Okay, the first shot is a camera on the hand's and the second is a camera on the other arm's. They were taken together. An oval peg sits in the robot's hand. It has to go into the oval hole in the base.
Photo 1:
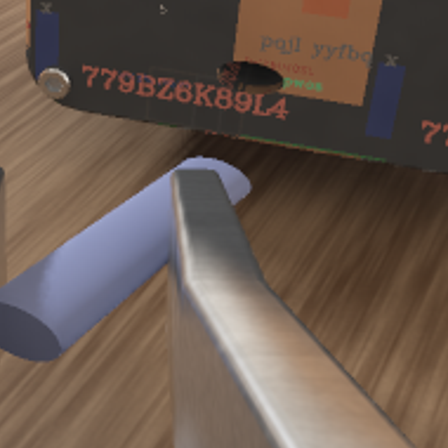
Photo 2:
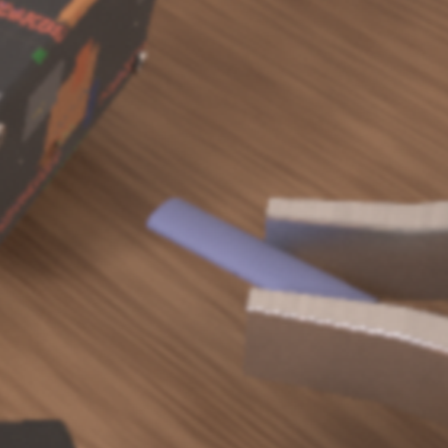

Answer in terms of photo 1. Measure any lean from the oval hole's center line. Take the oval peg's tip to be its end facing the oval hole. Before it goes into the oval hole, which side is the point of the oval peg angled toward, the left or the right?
It's angled toward the right.
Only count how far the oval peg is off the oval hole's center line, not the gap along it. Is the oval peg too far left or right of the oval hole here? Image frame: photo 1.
left
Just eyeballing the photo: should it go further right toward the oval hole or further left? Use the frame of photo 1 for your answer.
It should go further right.
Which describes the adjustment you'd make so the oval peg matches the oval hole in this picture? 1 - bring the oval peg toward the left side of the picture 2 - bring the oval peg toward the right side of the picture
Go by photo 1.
2
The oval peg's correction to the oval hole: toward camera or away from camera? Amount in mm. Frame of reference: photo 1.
Toward camera, 1.3 mm.
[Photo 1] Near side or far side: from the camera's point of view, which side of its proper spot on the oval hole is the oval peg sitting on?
Far side
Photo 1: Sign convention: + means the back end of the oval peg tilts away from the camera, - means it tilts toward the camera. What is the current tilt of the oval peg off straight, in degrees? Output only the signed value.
-8
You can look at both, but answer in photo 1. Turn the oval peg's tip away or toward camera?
toward
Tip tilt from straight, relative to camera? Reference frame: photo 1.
8° away from the camera.
